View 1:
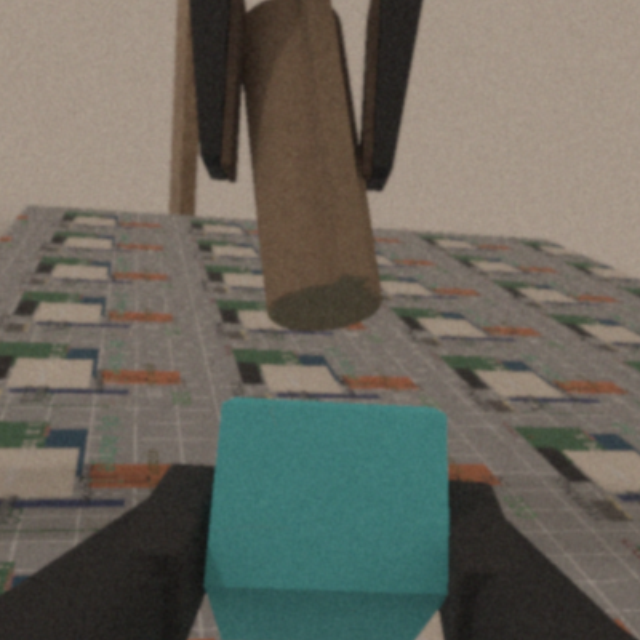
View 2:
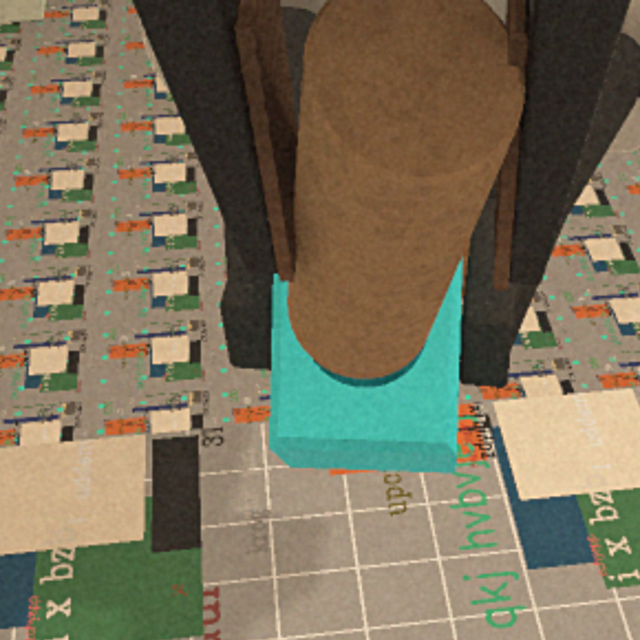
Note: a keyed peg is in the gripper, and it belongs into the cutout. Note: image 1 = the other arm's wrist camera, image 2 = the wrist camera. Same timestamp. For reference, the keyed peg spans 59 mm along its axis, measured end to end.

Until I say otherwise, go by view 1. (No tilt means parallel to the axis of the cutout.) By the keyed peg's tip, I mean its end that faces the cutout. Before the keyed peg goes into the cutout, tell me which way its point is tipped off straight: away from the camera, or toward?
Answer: Away
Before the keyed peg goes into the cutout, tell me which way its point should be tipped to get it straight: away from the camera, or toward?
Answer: Toward
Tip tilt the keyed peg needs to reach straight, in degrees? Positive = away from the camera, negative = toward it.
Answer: -6°
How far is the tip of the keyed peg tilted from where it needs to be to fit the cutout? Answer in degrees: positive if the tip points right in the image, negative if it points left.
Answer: +9°
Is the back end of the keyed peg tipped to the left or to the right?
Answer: left
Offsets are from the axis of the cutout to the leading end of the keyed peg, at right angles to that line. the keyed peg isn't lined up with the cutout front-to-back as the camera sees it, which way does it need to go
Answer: forward, toward the camera
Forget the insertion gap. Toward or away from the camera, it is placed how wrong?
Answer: Too far away from the camera
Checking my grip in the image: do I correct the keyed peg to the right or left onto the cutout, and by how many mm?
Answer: Right, 1.6 mm
